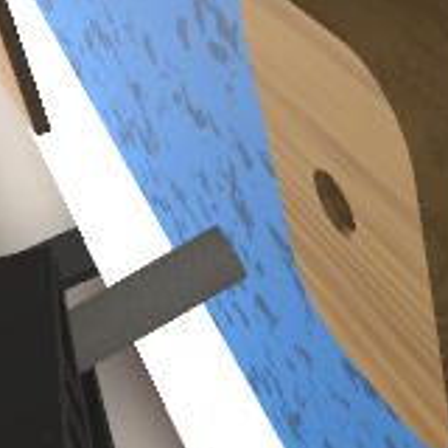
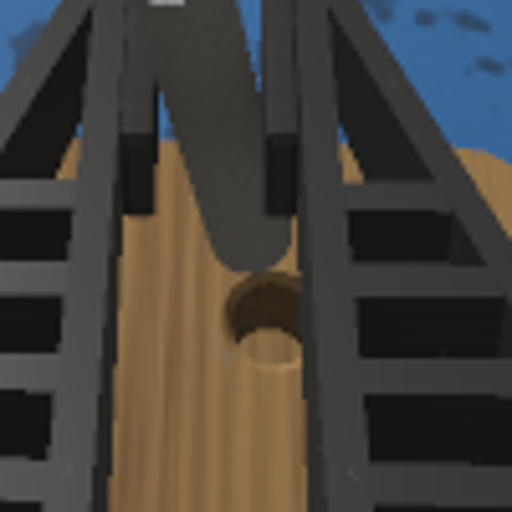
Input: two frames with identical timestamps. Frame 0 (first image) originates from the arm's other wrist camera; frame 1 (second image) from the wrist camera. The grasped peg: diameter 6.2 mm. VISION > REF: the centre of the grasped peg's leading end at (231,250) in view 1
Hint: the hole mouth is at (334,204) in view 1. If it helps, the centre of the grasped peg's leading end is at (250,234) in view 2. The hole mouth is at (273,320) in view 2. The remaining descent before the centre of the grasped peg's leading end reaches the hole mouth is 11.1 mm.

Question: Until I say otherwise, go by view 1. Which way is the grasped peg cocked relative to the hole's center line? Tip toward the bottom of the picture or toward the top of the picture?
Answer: Up
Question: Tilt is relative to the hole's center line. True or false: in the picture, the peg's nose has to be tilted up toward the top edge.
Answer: False
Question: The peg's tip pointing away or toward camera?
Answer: toward
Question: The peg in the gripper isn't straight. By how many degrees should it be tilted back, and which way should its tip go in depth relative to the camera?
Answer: 6°, tip away from the camera
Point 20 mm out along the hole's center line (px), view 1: (157,285)
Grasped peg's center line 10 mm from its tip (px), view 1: (147,299)
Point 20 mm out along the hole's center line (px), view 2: (281,213)
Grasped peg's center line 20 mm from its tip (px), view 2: (214,107)
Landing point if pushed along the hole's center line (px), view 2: (248,291)
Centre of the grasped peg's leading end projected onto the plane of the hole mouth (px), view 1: (326,207)
